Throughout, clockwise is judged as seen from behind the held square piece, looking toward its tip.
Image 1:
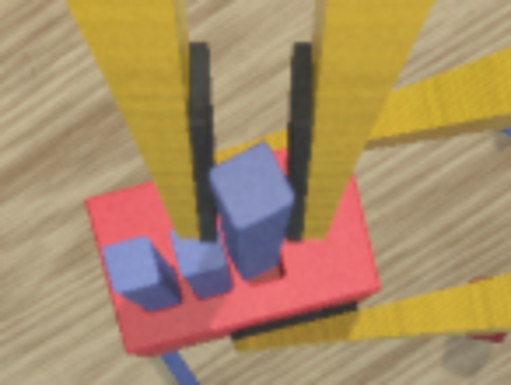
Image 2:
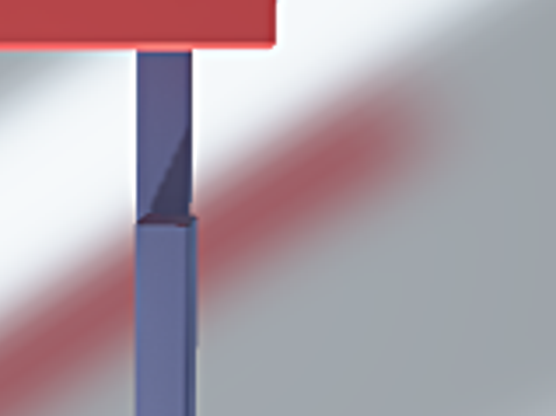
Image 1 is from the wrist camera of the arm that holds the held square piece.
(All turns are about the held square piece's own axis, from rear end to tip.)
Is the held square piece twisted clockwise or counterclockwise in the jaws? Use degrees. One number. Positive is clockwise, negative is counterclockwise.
-27

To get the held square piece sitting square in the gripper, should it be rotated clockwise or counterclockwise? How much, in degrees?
Clockwise, 27 deg

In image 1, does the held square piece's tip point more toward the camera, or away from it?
Away
